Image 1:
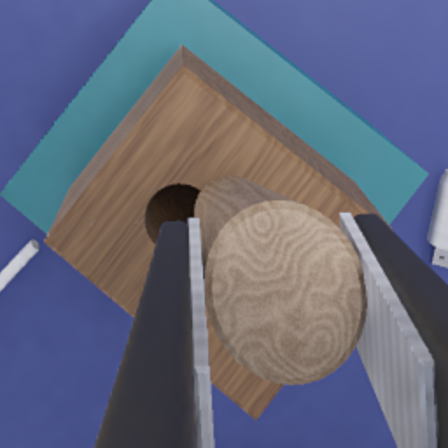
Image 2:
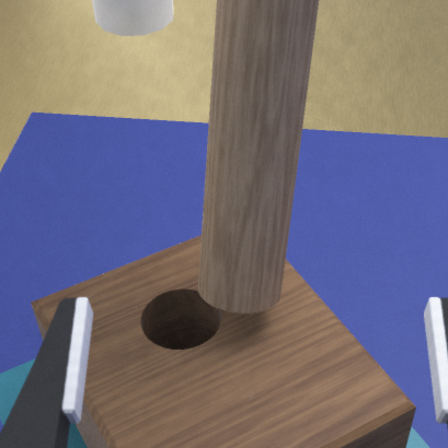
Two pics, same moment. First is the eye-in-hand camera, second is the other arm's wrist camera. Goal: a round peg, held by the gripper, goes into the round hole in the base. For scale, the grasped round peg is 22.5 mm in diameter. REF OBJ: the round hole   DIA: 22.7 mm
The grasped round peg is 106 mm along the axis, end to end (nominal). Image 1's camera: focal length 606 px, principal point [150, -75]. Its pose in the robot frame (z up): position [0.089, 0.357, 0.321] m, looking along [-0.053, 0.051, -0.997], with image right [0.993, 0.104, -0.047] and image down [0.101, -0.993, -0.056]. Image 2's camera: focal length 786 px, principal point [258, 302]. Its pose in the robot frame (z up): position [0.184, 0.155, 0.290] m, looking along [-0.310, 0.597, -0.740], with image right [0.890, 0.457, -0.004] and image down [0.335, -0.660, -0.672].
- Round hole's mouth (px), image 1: [180, 219]
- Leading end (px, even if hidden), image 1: [231, 215]
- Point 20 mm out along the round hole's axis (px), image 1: [180, 249]
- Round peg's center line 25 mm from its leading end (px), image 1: [238, 224]
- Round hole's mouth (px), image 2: [181, 318]
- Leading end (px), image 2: [239, 294]
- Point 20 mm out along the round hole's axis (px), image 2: [175, 268]
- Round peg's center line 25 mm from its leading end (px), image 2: [247, 210]
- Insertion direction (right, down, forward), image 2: [0.00, 0.67, 0.74]
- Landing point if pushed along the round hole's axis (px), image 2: [240, 318]
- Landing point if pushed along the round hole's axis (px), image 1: [228, 201]
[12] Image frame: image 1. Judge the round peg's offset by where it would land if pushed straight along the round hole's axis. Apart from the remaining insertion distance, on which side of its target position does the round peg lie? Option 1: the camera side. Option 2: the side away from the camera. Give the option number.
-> 1
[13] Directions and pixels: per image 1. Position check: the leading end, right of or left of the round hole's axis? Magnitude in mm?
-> 16.0 mm right
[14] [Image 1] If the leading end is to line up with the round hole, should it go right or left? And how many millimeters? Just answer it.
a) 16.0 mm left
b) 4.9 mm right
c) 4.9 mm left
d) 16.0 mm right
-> a
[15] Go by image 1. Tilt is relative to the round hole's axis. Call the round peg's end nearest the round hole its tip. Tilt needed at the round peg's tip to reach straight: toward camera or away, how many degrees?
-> Toward, 17.3°
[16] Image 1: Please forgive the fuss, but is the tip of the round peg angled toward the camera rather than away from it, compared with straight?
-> No
